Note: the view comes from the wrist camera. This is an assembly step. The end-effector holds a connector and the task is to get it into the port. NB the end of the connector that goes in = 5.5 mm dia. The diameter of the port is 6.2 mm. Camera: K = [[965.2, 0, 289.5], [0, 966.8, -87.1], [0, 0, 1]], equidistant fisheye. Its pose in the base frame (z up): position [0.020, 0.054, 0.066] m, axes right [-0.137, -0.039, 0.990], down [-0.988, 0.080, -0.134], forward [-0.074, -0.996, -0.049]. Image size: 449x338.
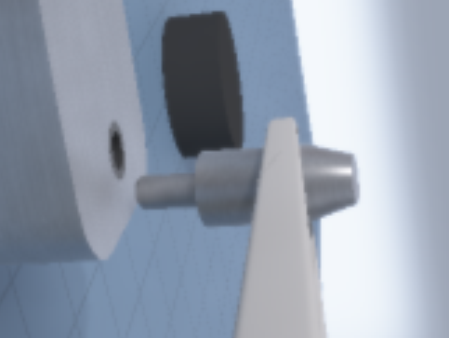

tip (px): [139, 192]
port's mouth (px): [117, 150]
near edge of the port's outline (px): [111, 150]
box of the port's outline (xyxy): [111, 131, 122, 170]
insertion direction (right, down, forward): [-0.99, 0.13, 0.05]
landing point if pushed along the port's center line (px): [124, 193]
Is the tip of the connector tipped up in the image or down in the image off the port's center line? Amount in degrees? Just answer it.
up, 2°
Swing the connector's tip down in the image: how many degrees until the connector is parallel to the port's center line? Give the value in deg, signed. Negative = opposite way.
2
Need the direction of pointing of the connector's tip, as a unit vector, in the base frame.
[0.00, -0.11, -0.99]
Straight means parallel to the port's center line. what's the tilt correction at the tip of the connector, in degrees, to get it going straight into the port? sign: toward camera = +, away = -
+6°
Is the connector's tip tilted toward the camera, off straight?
No.
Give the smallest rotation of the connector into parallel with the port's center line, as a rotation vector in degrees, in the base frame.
[7, 0, 0]
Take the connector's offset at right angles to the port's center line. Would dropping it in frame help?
No
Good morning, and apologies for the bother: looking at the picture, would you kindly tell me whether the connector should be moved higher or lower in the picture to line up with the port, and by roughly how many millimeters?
Higher, by 7 mm
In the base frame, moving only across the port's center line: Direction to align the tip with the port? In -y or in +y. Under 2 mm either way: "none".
none
